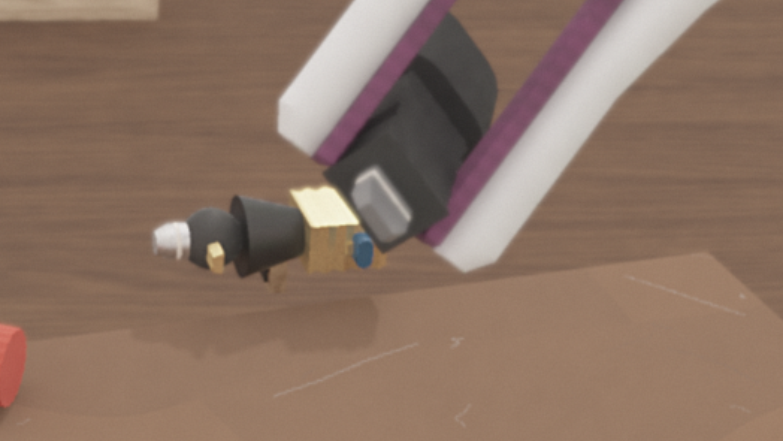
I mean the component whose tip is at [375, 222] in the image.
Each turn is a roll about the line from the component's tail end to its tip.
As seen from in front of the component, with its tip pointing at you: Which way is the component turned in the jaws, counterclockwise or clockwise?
clockwise
